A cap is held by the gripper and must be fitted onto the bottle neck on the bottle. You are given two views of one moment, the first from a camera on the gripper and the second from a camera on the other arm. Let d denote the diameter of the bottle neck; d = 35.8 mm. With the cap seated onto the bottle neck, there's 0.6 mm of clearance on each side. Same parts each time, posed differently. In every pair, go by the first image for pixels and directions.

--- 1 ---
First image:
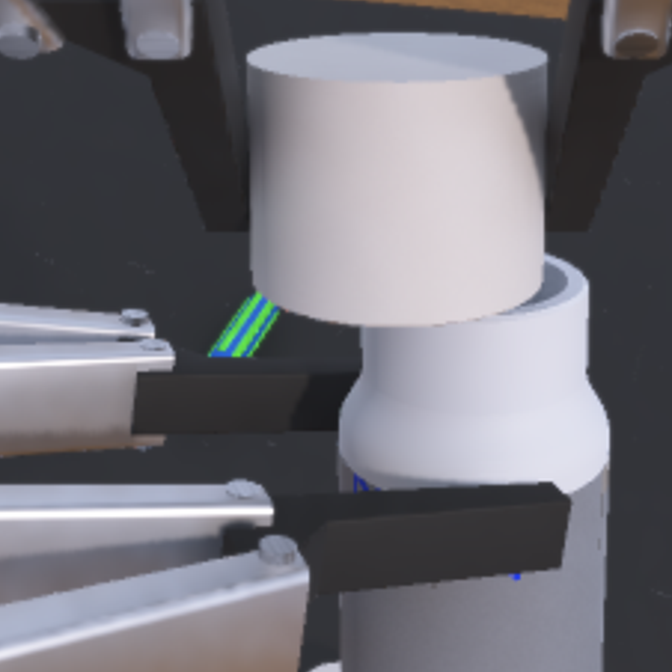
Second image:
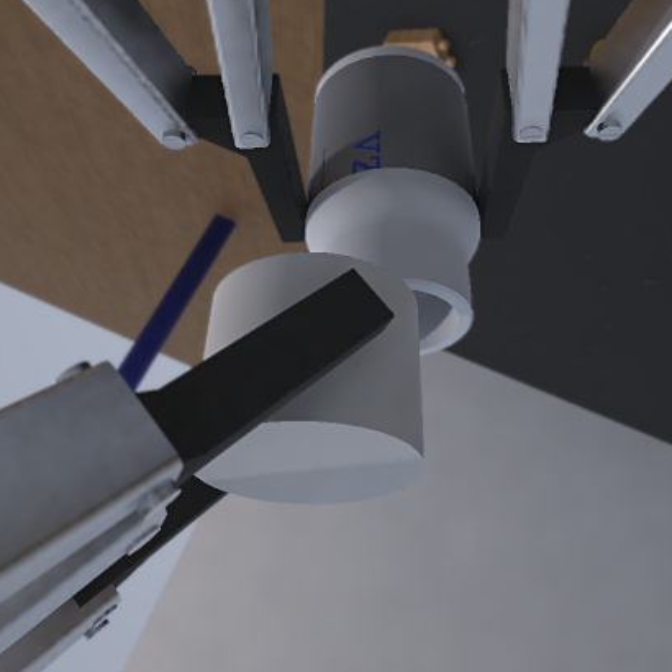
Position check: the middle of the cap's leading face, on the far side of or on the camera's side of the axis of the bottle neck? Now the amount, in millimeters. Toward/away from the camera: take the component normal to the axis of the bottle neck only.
camera's side, 22 mm
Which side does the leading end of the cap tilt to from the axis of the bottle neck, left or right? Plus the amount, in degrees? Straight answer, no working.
0 degrees
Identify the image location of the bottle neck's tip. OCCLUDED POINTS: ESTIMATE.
[474, 277]
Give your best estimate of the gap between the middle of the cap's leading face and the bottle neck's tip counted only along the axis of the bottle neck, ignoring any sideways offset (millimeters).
8 mm

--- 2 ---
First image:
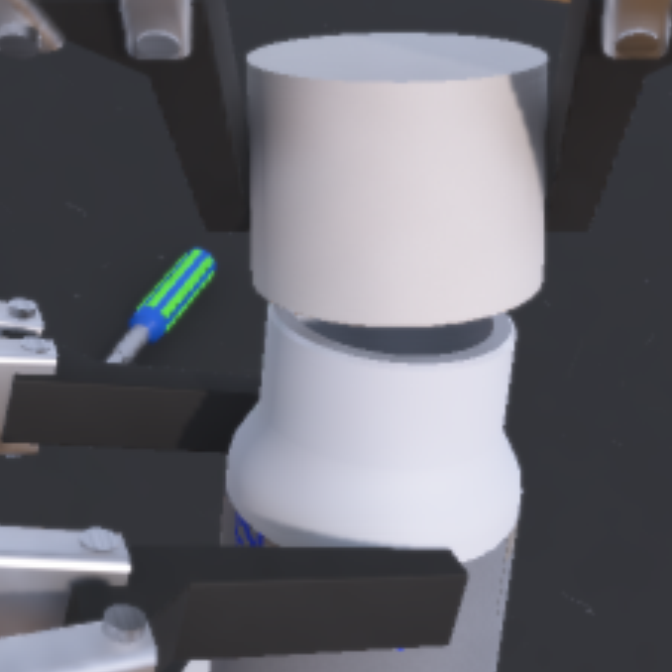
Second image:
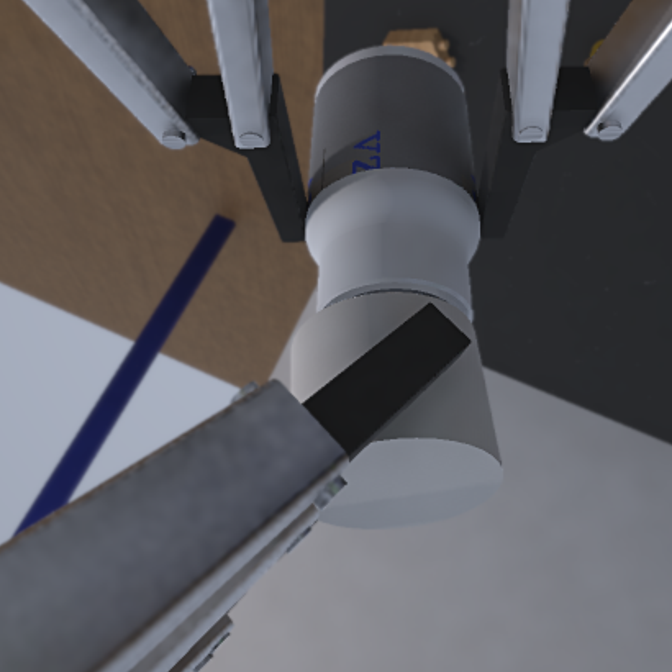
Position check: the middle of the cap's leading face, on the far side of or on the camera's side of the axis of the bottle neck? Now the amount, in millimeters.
camera's side, 3 mm
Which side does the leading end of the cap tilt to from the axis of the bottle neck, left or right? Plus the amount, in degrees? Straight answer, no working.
right, 6 degrees
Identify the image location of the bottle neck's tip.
[392, 311]
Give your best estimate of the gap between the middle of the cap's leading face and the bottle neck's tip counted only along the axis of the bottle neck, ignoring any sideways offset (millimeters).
7 mm
